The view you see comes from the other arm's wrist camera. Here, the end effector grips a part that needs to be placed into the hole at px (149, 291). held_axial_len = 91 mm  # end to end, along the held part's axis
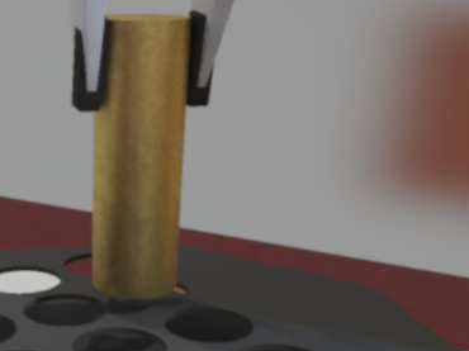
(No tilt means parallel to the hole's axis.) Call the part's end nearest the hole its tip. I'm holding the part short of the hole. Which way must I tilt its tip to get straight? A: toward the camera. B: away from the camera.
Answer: A
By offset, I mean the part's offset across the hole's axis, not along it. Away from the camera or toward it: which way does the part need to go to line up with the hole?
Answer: away
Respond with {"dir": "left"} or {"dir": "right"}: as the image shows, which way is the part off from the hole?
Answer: {"dir": "left"}
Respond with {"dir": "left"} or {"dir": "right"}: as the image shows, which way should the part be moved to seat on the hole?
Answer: {"dir": "right"}
